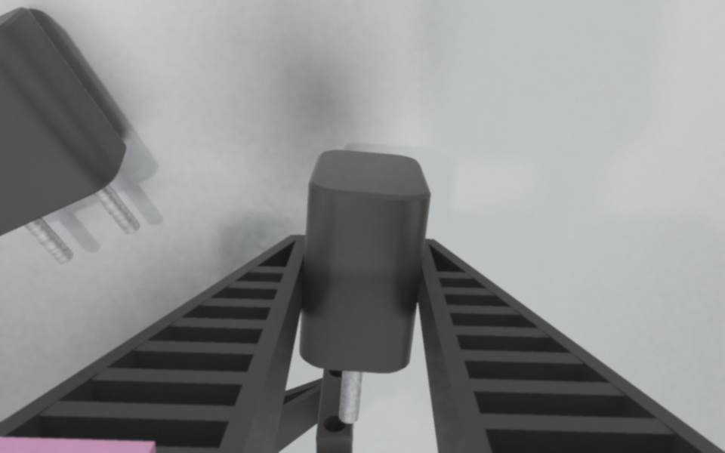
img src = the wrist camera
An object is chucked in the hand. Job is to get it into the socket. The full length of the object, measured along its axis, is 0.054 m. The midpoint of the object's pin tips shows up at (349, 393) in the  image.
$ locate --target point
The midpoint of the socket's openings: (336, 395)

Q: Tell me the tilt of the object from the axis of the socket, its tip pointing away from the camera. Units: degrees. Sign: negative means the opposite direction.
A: -5
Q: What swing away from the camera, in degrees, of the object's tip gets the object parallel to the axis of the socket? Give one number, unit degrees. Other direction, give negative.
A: +5
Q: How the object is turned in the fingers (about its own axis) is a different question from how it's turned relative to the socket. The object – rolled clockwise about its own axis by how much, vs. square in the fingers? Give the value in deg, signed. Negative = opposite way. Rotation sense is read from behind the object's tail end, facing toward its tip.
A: 0
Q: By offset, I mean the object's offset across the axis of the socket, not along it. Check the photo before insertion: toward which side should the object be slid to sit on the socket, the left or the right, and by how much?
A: The left, 3 mm
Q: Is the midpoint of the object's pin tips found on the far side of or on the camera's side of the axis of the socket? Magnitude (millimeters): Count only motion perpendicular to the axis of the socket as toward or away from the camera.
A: 2 mm to the camera's side
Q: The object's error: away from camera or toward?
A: Toward the camera.
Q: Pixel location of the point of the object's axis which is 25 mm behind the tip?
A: (358, 297)
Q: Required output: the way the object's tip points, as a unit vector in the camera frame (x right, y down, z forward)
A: [-0.08, 0.94, 0.32]
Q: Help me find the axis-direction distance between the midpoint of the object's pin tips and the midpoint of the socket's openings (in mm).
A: 2
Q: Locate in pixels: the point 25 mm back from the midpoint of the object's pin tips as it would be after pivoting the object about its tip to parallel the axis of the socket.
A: (351, 302)
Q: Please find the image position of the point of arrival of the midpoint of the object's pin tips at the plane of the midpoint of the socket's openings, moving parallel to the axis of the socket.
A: (349, 400)
